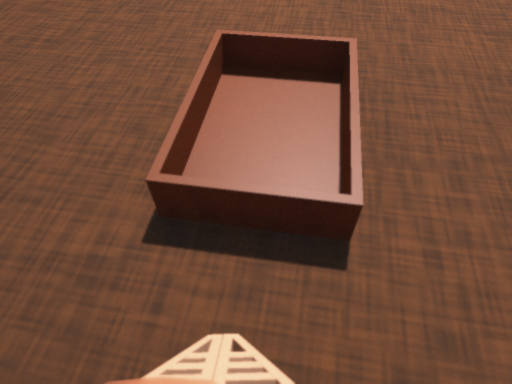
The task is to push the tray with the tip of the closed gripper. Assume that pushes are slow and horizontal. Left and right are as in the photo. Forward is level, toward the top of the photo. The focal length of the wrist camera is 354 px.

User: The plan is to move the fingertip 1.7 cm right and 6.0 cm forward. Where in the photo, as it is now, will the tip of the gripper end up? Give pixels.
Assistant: (271, 194)

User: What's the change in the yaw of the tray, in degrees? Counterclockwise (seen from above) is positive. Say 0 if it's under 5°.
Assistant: 0
